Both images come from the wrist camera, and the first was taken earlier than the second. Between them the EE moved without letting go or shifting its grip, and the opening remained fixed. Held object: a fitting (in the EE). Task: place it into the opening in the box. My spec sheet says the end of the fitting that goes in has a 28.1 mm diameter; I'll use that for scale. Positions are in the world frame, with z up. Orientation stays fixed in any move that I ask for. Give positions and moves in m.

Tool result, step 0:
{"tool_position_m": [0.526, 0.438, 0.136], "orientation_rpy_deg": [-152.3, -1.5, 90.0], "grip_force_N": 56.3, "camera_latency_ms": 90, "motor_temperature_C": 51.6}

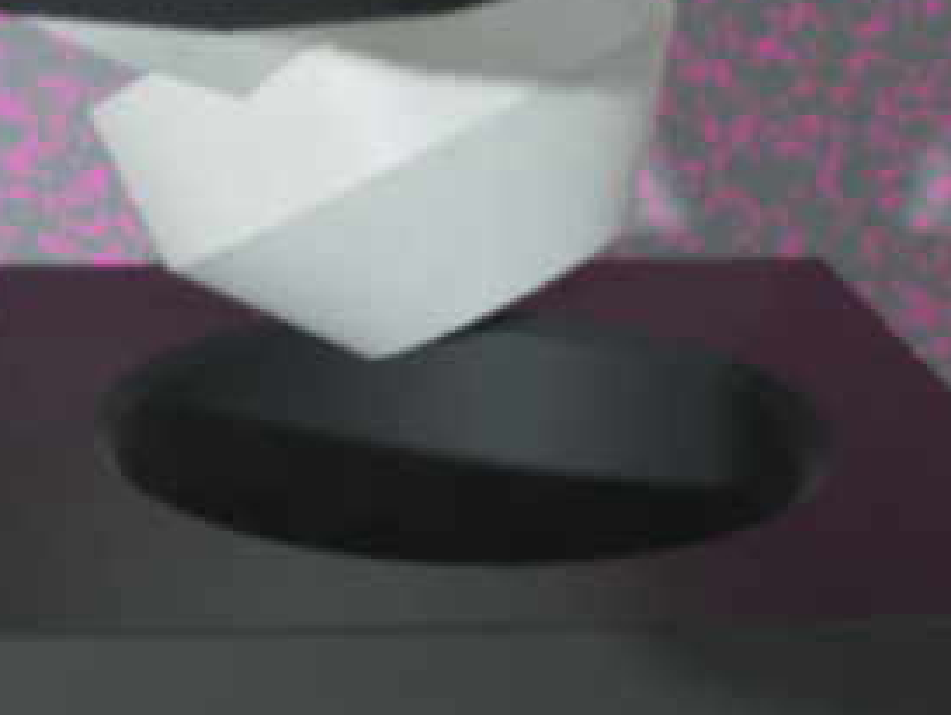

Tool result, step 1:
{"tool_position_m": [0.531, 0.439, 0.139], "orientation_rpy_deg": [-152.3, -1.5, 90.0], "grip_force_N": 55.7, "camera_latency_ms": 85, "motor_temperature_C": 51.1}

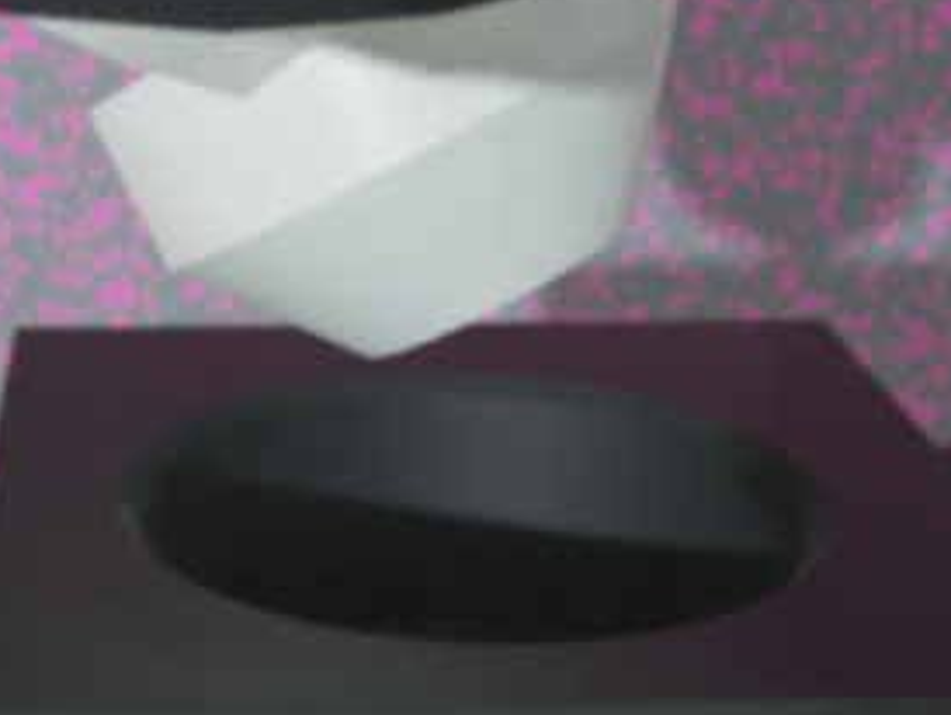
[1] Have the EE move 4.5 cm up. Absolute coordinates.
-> [0.531, 0.439, 0.184]
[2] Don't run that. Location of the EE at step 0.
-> [0.526, 0.438, 0.136]
